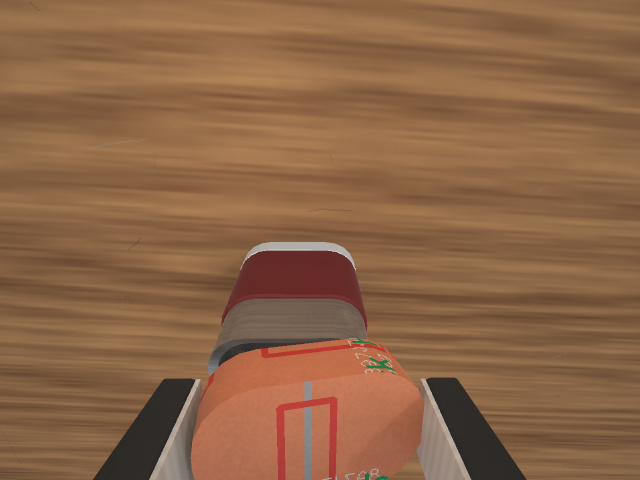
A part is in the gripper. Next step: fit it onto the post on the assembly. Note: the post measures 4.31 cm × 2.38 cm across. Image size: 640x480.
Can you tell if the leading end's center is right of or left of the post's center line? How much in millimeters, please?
Right, 3.9 mm
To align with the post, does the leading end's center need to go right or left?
Left
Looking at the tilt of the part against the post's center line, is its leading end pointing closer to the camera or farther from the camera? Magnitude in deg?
Farther, 12 degrees
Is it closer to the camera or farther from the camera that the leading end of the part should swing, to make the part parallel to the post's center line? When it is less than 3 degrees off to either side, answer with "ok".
Closer
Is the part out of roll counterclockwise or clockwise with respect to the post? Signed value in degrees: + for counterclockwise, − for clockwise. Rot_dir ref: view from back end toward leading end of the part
-1
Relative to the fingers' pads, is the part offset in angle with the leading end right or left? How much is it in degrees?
Left, 11 degrees
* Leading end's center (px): (305, 396)
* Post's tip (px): (291, 373)
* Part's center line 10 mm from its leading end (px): (314, 429)
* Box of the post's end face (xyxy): [208, 338, 373, 405]
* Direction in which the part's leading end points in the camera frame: [-0.21, -0.23, 0.95]
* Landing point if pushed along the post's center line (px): (306, 373)
